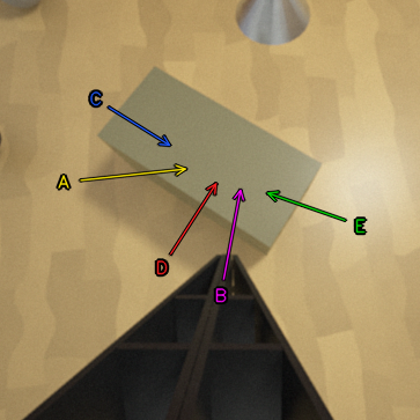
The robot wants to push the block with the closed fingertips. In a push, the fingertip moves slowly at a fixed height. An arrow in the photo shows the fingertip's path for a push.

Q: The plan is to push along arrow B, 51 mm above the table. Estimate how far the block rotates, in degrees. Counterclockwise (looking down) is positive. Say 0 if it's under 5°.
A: 19
